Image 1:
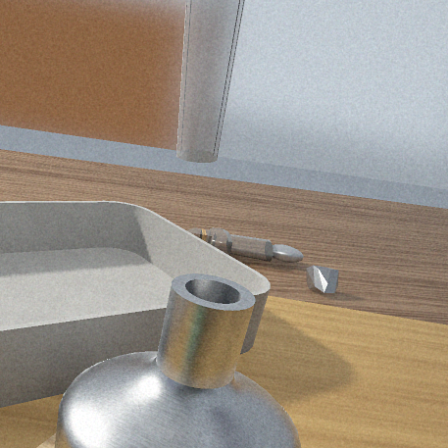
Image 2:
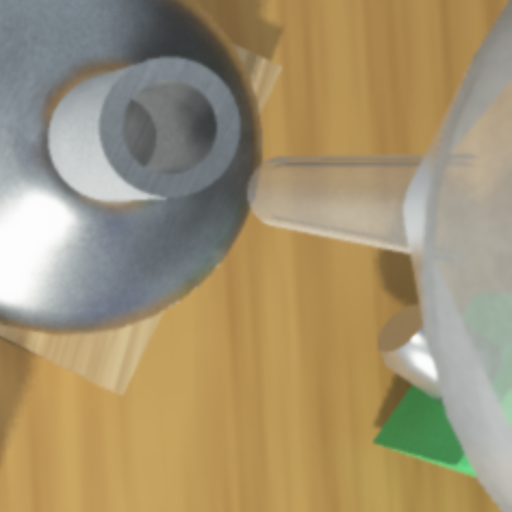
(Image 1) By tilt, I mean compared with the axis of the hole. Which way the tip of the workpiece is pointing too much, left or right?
It points too much to the right.
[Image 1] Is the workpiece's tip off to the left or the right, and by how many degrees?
The right, 5°
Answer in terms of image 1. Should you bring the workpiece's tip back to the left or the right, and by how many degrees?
The left, 5°
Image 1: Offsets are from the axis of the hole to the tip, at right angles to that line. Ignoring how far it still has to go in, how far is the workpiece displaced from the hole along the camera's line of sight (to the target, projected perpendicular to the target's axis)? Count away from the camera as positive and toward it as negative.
-1.6 mm
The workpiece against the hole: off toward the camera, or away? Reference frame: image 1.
toward the camera
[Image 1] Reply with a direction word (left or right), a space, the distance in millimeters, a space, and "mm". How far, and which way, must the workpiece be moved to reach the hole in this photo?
right 9.8 mm
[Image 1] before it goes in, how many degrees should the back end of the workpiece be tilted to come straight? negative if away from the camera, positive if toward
-4°
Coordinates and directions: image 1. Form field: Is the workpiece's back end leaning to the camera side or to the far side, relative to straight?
The back end leans 4° to the camera side.
